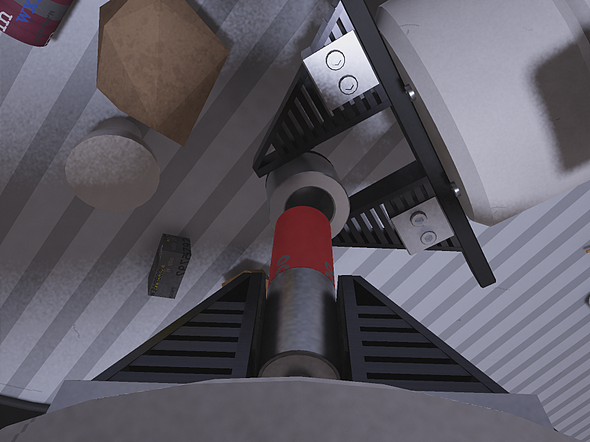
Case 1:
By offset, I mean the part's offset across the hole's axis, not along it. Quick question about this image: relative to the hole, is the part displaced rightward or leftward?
It's displaced leftward.
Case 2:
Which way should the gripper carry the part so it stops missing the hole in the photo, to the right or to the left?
It should carry it to the right.
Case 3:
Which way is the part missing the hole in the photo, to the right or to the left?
It's missing it to the left.
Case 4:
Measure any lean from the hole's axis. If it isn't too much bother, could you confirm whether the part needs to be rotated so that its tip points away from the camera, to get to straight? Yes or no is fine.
Yes
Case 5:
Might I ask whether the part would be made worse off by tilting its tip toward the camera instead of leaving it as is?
Yes
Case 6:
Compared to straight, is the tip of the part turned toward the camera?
Yes
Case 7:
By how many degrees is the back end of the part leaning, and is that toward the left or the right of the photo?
8°, toward the left.
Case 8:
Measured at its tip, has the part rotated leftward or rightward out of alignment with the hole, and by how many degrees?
Rightward, 8°
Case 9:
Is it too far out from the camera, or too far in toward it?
Too far in toward the camera, 7 mm.
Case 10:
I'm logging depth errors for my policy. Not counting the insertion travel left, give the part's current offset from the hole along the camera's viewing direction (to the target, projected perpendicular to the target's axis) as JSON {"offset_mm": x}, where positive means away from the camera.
{"offset_mm": -7}
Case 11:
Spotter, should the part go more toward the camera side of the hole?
No
